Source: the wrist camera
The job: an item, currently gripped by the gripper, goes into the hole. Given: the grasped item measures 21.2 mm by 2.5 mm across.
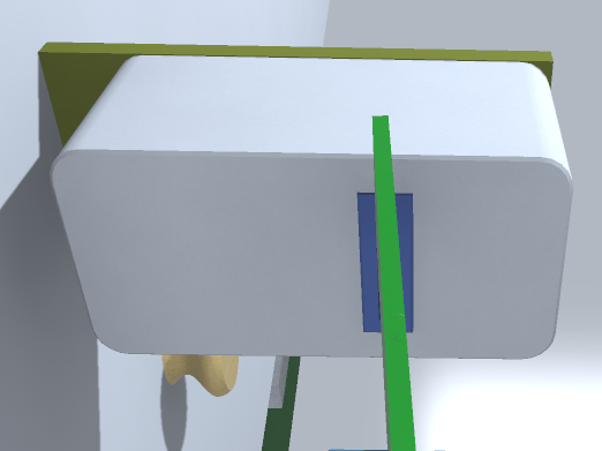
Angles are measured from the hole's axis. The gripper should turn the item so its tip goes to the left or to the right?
So the tip goes to the right.
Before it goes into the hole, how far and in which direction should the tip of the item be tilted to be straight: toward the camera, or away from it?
3° away from the camera
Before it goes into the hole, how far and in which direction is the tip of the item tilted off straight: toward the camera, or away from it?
3° toward the camera
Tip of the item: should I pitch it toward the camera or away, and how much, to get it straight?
Away, 3°
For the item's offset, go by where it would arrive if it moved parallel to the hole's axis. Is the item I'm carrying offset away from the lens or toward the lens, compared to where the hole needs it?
It's offset toward the lens.
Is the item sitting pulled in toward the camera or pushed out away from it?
Pulled in toward the camera, 18.4 mm.
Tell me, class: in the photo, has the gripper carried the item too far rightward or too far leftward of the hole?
It has carried it too far leftward.
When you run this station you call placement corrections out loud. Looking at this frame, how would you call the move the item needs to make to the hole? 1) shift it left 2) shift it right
2
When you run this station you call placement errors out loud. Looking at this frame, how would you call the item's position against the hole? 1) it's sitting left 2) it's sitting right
1
